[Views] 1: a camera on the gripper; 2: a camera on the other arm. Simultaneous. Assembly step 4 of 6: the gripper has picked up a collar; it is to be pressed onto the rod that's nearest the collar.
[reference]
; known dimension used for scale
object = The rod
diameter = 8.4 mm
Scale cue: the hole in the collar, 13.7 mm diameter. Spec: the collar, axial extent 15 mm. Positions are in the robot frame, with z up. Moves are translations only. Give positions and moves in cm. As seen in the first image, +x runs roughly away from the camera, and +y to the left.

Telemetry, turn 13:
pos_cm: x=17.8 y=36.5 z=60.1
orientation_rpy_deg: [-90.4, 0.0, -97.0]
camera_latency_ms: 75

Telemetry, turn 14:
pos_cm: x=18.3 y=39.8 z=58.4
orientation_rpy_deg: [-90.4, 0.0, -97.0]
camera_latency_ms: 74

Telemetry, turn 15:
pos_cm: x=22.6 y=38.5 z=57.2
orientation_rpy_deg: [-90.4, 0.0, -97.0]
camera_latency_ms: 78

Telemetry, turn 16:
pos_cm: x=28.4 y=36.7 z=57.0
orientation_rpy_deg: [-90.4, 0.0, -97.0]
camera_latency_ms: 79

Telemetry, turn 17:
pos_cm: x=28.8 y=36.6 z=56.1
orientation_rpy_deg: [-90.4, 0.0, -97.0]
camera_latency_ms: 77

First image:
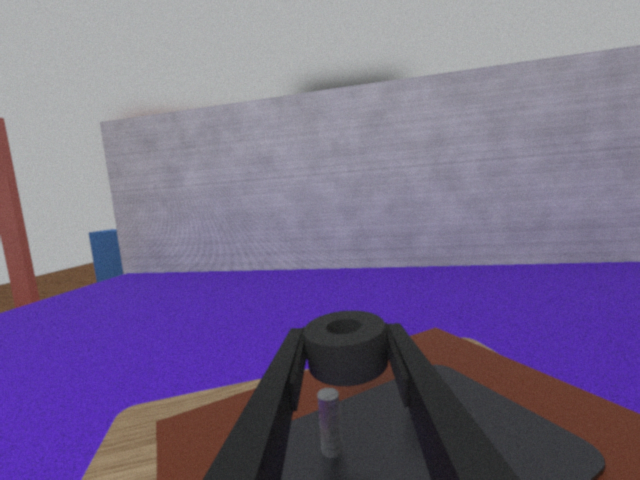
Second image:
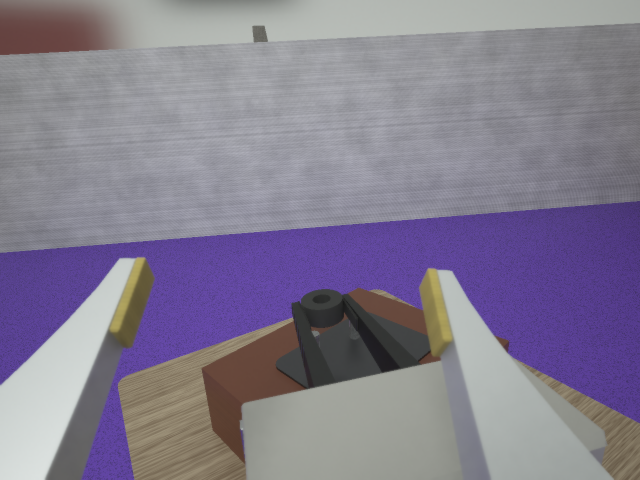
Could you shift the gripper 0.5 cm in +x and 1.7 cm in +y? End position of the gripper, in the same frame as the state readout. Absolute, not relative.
x=29.3 y=38.3 z=56.1
